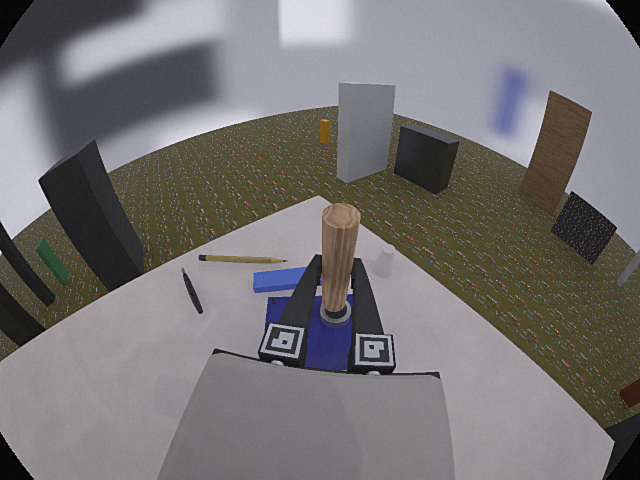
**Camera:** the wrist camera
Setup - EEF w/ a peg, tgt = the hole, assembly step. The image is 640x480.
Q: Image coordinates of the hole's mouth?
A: x=335, y=309

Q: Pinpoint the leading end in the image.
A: x=333, y=301

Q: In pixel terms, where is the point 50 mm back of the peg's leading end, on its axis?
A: x=337, y=265

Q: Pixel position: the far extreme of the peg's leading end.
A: x=334, y=291

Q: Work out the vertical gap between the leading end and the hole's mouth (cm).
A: 0.95 cm

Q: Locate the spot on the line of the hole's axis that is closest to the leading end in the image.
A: x=336, y=302

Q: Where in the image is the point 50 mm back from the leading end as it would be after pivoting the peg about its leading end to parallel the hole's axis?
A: x=336, y=258

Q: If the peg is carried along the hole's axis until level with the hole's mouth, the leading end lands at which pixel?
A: x=333, y=307

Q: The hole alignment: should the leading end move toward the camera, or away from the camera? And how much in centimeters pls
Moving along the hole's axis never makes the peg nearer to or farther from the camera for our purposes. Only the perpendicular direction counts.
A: Toward, 0.14 cm

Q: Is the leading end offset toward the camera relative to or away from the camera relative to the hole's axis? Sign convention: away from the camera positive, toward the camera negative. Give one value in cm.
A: 0.14

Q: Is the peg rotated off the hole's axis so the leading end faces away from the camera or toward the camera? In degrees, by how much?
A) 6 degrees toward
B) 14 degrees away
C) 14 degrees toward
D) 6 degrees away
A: D

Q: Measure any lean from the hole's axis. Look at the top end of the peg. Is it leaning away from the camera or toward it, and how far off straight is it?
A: Toward the camera, 6 degrees

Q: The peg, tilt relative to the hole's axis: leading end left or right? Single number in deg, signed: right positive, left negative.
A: -1
